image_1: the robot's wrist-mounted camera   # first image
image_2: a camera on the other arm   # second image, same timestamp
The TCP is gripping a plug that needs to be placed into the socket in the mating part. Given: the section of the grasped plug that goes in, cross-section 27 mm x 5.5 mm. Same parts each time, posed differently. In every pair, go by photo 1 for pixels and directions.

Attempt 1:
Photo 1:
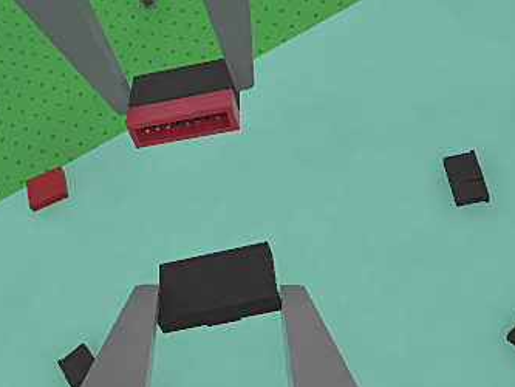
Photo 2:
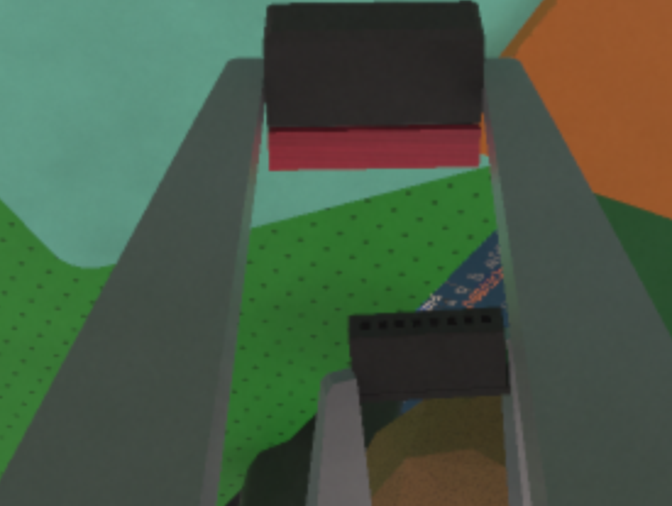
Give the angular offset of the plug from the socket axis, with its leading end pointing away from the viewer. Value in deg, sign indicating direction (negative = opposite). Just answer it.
-1
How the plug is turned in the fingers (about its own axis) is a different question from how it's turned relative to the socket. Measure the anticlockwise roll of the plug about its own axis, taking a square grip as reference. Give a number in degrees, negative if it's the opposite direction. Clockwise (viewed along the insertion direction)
16
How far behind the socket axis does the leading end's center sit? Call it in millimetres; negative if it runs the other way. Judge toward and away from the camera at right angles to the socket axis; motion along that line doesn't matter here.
3.3
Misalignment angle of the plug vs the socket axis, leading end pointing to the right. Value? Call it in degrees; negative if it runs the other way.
-4
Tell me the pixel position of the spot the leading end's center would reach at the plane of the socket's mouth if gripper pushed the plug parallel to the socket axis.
x=219, y=139
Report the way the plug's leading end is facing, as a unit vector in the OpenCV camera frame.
[-0.06, -0.71, 0.70]

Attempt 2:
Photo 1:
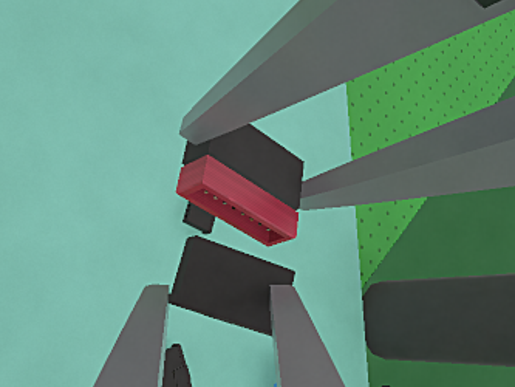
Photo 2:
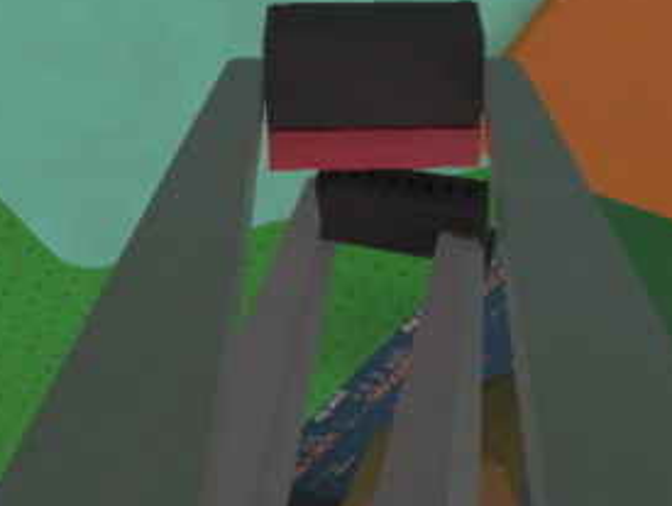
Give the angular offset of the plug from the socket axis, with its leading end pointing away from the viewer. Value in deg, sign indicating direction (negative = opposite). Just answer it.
-14
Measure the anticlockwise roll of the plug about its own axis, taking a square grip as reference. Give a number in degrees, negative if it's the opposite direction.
-25
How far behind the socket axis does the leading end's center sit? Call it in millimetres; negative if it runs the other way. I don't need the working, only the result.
3.8
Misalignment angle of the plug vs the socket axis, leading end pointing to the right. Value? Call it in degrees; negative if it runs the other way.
6
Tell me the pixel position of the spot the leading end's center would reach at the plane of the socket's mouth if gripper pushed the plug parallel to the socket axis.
x=246, y=226
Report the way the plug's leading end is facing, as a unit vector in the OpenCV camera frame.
[0.26, -0.92, 0.30]

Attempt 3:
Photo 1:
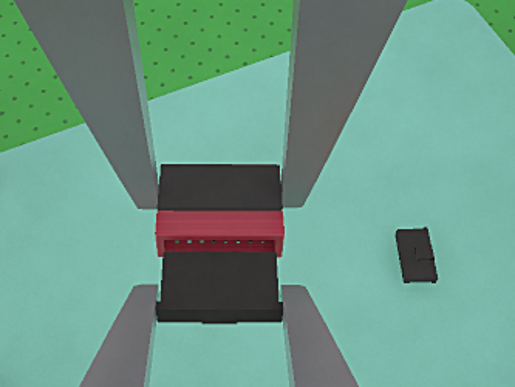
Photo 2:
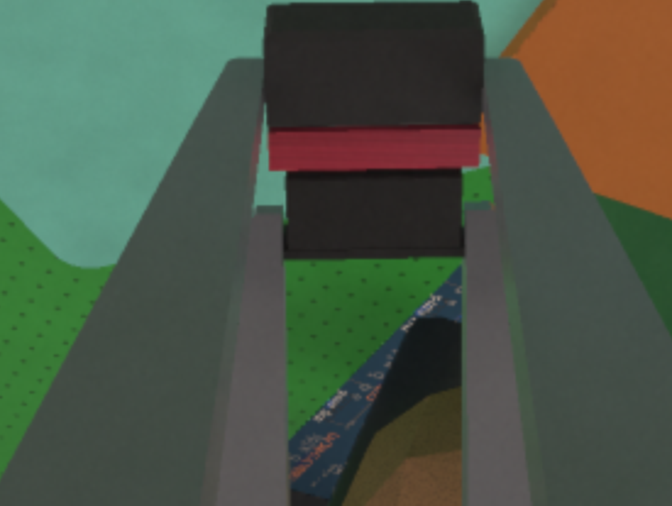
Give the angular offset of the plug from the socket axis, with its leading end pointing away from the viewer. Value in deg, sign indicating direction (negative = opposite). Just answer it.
0
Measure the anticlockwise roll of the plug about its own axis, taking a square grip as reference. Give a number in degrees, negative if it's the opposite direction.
0
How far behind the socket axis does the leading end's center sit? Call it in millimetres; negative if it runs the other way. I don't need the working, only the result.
0.0
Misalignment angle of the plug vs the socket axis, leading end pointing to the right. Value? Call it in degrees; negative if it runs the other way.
0
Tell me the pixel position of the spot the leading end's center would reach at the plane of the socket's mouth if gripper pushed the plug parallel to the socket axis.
x=219, y=246
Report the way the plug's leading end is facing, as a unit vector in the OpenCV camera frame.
[0.00, -0.74, 0.67]
